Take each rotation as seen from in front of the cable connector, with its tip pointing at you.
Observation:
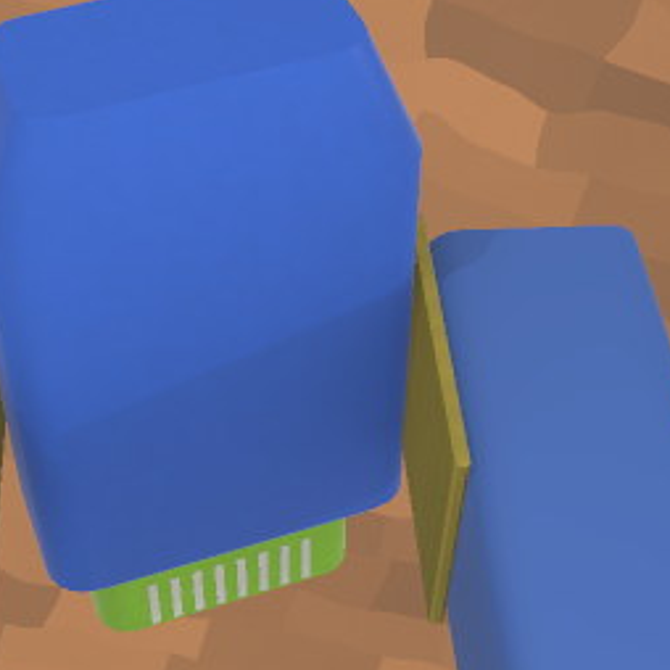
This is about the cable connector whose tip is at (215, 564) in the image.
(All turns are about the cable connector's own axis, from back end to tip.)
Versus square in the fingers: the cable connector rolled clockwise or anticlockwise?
clockwise
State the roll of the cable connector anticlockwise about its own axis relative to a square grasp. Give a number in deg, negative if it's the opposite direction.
-17
